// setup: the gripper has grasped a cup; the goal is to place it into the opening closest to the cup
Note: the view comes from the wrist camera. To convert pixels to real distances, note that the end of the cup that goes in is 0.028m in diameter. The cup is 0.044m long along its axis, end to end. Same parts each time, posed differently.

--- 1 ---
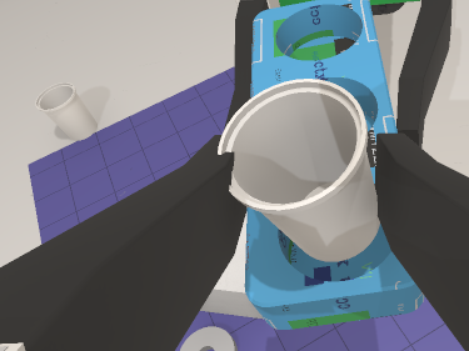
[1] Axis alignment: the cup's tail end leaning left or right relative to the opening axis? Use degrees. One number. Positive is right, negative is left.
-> -7
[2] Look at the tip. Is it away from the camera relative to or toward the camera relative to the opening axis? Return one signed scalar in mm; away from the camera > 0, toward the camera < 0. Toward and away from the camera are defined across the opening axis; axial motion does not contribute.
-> -0.1
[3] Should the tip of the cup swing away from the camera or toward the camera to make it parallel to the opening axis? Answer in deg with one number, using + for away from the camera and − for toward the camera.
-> -5
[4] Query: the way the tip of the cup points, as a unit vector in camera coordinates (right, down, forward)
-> [0.25, 0.46, 0.85]
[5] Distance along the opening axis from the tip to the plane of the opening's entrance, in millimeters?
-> 3.8 mm

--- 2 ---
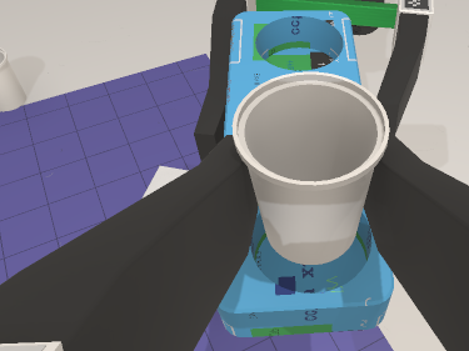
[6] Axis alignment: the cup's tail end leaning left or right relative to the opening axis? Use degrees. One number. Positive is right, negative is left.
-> 0
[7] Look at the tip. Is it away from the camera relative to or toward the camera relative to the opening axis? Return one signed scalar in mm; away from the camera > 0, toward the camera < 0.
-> 0.0
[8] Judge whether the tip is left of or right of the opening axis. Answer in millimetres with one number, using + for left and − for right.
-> 0.0
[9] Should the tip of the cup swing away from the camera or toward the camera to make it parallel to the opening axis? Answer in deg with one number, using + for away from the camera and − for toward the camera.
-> 0
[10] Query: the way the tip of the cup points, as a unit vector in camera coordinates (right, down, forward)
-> [-0.04, 0.58, 0.81]
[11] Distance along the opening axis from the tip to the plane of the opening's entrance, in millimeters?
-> 7.6 mm

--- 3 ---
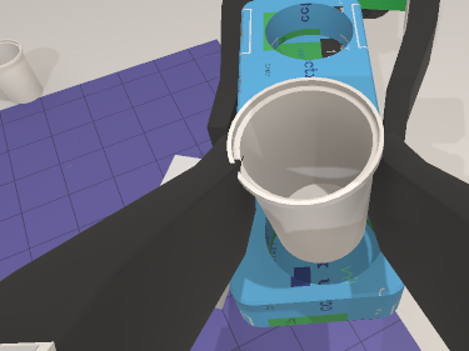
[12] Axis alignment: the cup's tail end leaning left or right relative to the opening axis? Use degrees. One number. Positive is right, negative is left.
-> -4
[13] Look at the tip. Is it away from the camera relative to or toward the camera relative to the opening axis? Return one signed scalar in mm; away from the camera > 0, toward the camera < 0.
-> -1.1
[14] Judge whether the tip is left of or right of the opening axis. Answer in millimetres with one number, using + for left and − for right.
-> 1.1
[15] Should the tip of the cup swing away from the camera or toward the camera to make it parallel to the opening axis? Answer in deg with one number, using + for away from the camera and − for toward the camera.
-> -4
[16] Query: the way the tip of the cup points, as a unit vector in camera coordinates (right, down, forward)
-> [0.06, 0.49, 0.87]
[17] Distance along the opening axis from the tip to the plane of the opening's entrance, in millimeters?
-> 7.0 mm

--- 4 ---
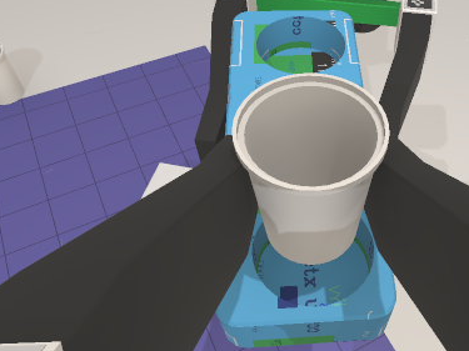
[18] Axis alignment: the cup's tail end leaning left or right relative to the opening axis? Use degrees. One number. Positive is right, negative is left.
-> 0
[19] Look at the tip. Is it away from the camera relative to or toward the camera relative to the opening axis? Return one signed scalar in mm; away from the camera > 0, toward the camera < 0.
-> 4.0
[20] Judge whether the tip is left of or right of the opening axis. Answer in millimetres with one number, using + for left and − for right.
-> 0.7
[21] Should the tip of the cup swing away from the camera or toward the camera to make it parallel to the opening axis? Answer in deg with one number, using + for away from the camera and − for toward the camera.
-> 0
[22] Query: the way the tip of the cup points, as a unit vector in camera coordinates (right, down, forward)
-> [-0.04, 0.56, 0.83]
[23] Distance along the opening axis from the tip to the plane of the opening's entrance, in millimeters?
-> 8.8 mm

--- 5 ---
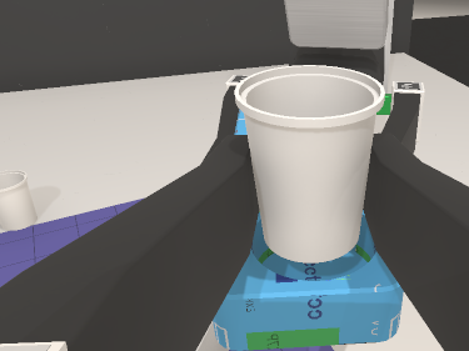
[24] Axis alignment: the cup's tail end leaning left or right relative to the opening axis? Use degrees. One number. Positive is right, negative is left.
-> 0
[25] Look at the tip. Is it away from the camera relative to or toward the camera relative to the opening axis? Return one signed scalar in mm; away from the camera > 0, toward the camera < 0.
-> -2.6
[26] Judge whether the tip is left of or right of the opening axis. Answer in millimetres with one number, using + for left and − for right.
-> 0.9
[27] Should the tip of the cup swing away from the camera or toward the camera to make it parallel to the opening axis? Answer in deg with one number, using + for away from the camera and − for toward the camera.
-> 0
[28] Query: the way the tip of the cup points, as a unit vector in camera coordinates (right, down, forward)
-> [-0.02, 0.83, 0.55]
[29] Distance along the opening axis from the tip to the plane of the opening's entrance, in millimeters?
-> 3.9 mm

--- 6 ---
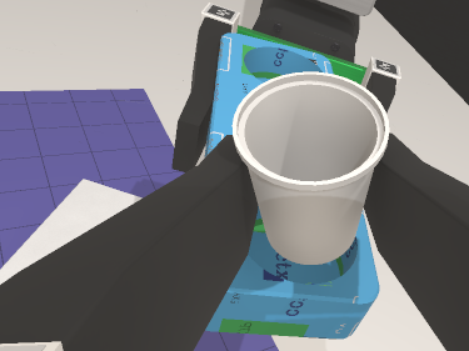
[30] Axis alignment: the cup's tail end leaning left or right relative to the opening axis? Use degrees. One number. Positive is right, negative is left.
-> -12
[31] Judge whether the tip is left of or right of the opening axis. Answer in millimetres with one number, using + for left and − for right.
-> -2.5
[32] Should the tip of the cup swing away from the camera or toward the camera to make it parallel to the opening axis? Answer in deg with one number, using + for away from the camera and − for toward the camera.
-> -15
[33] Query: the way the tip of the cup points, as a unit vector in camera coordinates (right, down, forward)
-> [-0.04, 0.58, 0.81]
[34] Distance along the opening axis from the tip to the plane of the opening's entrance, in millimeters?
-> 4.8 mm

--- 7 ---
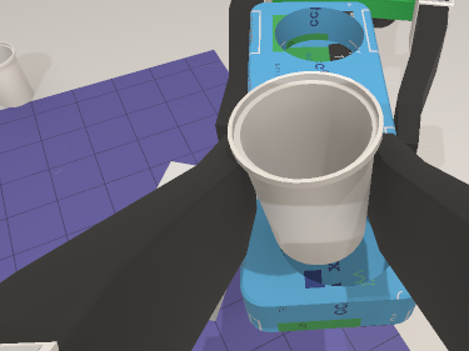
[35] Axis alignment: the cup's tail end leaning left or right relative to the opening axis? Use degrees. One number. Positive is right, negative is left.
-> -5
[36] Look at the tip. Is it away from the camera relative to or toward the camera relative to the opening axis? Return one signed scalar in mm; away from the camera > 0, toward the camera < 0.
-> -0.5
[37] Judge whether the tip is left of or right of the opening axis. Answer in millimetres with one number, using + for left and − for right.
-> 6.2
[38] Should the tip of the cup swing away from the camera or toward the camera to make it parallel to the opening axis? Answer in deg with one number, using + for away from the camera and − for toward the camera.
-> 0
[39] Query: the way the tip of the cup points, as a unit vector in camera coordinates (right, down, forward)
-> [0.05, 0.59, 0.80]
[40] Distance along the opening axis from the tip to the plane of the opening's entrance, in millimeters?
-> 2.9 mm

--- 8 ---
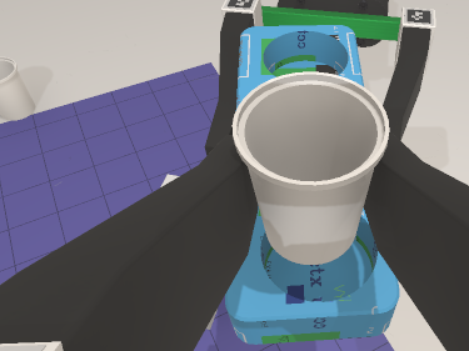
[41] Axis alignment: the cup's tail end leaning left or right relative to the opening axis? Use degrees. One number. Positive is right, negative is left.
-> 0
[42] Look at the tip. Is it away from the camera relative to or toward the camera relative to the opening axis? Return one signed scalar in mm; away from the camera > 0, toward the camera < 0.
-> -0.3
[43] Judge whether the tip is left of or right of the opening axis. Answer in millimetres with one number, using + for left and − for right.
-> 2.6
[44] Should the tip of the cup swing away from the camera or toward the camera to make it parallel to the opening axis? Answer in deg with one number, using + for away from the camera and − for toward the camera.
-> 0
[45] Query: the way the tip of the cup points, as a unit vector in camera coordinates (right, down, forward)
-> [-0.04, 0.58, 0.81]
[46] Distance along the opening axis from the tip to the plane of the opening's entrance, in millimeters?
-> 14.5 mm
